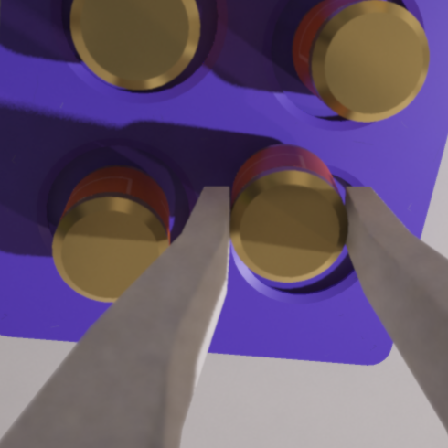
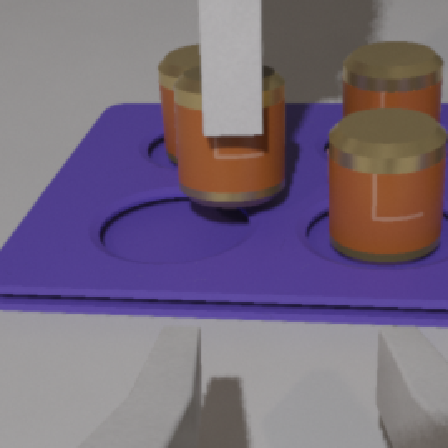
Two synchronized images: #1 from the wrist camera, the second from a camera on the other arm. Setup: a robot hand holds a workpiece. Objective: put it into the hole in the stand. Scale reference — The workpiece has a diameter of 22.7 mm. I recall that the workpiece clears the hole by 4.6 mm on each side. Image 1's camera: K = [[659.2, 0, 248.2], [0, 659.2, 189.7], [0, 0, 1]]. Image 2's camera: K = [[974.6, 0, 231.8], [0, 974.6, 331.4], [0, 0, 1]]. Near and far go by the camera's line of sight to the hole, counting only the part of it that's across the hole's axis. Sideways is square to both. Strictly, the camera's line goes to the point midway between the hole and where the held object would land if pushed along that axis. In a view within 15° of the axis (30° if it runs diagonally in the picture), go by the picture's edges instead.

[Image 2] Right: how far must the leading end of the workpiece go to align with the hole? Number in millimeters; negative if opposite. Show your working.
Leading end at (232, 193), hole at (174, 222)
Gap along the axis ≈ 3.0 mm
Pushed straight in, it lands at (233, 206)
Its miss has a component of 60.3 px right
Scale that way ≈ 4.7 px/mm
Offset = 60.3 / 4.7 = 12.8 mm
Answer: -12.8
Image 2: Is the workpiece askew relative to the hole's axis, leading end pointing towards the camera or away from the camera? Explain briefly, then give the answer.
Leading end at (232, 193)
10 mm back along its center line: (231, 147)
If it were straight, that would be at (229, 149)
The difference has a component of 2.1 px away from the camera
At about 1.86 px/mm, that's 2.1 / 1.86 = 1.1 mm
Its tail end leans asin(1.1 / 10) = 6° that way, so its leading end points towards the camera
Answer: towards
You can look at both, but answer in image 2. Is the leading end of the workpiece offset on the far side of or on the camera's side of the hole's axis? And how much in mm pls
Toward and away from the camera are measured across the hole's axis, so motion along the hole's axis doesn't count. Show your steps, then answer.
Image 2: leading end at (232, 193), hole at (174, 222)
Image 1: leading end at (282, 191), hole at (306, 236)
Let g be the gap along the axis, d the offset away from image 2's camera, and s the offset to the right in image 2
s ≈ 12.8 mm
In image 2 it looks 5.0 mm out along the axis: 0.9 g + 0.44 d - 0.02 s = 5.0
In image 1 it looks -0.2 mm across the axis (right is positive): -0.92 d + 0.39 s = -0.2
Solving: g = 3.1 mm, d = 5.6 mm
Answer: far side, 5.6 mm
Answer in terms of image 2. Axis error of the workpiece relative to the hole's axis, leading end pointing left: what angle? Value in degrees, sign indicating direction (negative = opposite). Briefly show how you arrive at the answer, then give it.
Leading end at (232, 193)
10 mm back along its center line: (231, 147)
If it were straight, that would be at (229, 149)
The difference has a component of 1.9 px right
At about 4.79 px/mm, that's 1.9 / 4.79 = 0.4 mm
Its tail end leans asin(0.4 / 10) = 2° that way, so its leading end points left
Answer: 2
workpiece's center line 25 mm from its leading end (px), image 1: (289, 230)
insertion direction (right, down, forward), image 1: [-0.11, -0.32, 0.94]
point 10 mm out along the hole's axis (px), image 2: (169, 178)
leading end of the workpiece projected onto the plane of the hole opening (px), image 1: (280, 186)
